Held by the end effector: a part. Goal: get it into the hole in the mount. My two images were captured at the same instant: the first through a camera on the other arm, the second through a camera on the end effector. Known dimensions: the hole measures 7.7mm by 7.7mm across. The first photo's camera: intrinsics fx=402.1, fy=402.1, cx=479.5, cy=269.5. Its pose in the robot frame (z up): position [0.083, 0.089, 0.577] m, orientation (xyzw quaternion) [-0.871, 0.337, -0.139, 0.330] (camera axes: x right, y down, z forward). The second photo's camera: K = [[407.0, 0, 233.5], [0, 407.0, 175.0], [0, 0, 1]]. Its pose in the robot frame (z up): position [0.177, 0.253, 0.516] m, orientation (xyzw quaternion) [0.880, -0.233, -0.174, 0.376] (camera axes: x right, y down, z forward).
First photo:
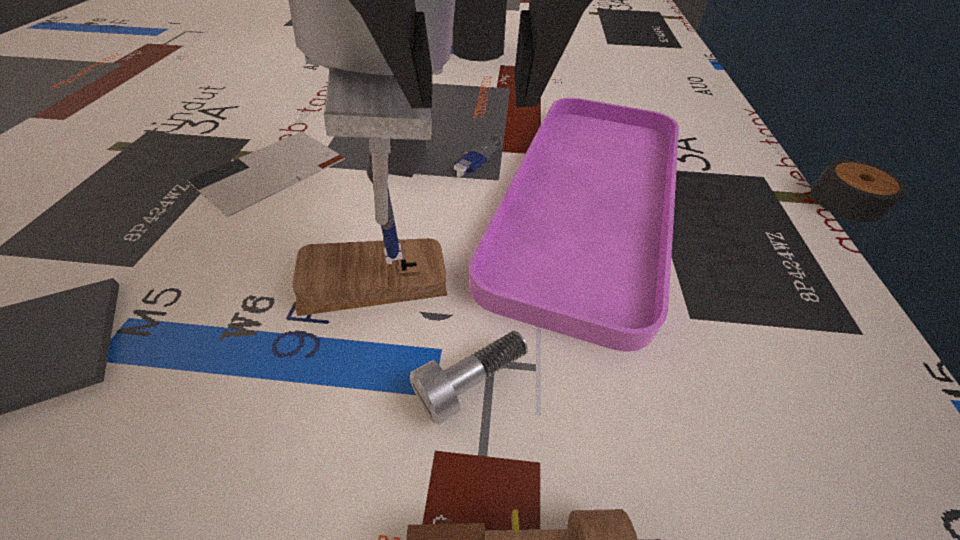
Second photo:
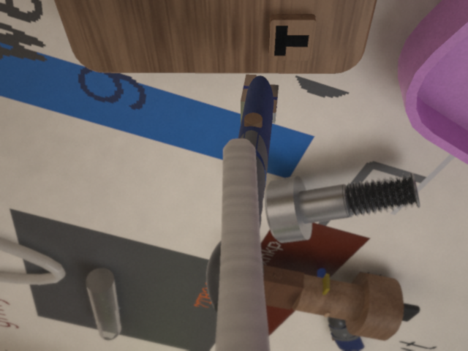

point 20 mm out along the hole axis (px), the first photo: (408,235)
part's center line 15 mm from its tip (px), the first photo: (389,233)
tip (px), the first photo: (394,258)
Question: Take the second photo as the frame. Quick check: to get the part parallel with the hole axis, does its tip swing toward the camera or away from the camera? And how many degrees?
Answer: 2.4° toward
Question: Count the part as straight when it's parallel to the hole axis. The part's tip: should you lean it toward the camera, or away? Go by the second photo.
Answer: toward
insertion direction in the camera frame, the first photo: [-0.11, 0.68, 0.73]
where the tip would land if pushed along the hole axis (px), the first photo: (395,273)
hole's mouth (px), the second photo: (291,41)
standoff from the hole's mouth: 10.8 mm
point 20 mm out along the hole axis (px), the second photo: (297,94)
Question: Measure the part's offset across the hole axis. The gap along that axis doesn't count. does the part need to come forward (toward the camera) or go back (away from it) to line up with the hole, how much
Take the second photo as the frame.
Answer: forward, 4.7 mm
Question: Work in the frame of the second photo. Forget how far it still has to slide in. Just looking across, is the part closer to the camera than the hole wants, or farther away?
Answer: farther away
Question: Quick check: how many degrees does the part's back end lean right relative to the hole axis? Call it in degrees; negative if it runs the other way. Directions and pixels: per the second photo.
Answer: -5.1
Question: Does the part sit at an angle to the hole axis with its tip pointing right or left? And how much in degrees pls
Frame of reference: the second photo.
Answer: 5.1° right
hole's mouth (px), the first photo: (408,264)
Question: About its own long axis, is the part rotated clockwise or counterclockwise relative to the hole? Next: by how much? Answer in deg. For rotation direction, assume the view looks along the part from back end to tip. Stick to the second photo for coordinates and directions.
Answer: 0.0°
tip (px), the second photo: (262,88)
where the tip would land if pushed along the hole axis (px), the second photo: (261,61)
